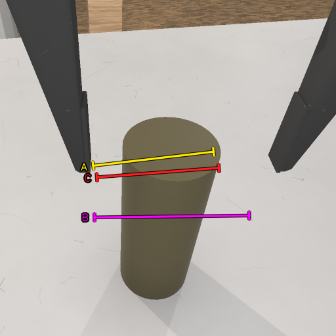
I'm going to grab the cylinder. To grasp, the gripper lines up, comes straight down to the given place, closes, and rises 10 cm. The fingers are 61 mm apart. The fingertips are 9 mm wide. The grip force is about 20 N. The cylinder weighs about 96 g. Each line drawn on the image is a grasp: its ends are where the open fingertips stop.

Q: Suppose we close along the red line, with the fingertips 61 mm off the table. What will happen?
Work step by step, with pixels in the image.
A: Open fingertips: (96, 177) and (218, 167)
Way in: clear.
The fingers overlap it by 32 mm from their tips.
They meet a corner or a slope.
That's too steep for friction to hold.
Answer: It slips out as the fingers close.
